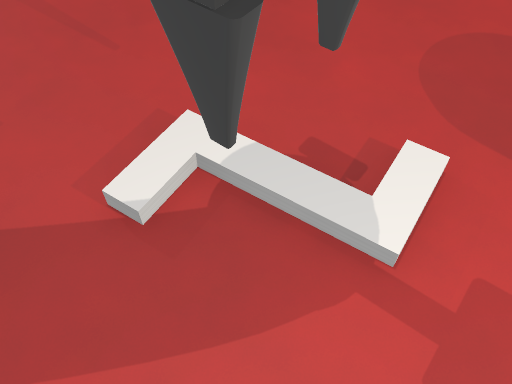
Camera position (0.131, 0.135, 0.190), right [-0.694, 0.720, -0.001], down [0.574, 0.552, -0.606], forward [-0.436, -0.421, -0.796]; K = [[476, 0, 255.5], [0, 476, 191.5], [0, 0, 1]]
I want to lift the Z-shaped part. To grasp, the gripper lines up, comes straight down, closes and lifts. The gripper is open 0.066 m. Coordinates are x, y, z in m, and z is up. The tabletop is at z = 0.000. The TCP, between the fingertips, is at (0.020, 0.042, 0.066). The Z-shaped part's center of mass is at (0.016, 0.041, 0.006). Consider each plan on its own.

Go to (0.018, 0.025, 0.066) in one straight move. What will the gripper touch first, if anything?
Nothing

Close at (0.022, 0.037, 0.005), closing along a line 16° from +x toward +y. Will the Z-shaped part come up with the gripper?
Yes

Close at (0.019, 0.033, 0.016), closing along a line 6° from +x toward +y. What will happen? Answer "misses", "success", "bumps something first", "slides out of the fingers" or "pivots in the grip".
misses

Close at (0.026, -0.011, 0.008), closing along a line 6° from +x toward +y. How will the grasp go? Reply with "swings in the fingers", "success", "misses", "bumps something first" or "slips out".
bumps something first

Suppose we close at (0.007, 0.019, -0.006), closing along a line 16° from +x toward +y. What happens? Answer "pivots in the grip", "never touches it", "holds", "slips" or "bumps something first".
bumps something first
